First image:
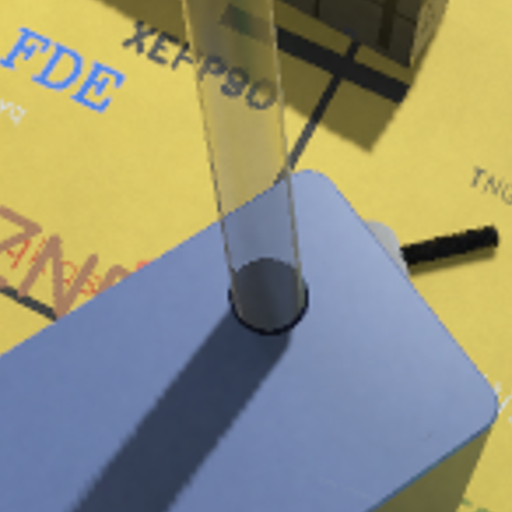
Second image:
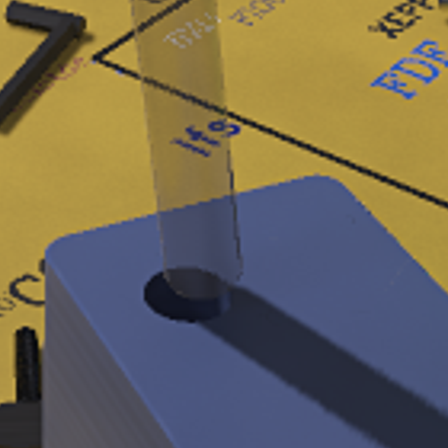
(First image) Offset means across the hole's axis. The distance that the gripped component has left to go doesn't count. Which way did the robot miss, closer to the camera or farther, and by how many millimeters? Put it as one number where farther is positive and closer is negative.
-2.0 mm
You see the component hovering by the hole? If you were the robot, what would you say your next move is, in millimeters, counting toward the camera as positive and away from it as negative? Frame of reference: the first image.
-2.0 mm
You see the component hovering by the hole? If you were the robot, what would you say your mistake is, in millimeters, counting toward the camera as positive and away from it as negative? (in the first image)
+2.0 mm
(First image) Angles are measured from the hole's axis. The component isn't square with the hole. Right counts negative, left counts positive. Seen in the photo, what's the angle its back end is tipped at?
7°
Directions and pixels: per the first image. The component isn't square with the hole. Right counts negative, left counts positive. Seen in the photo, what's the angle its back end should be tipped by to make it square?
-7°
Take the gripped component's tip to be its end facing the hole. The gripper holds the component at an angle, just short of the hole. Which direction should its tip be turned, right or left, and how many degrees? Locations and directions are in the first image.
Left, 7 degrees
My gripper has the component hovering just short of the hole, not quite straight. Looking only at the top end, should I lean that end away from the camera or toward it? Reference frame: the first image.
Toward the camera.
